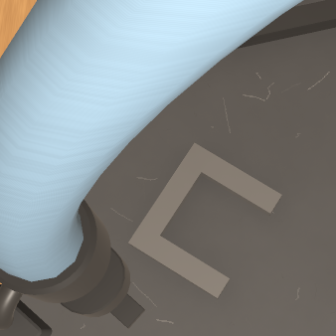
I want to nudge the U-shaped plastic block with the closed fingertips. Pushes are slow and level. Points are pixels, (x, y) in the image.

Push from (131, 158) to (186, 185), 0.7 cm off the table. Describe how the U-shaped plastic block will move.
It slides, and turns clockwise by about 10° (seen from above).
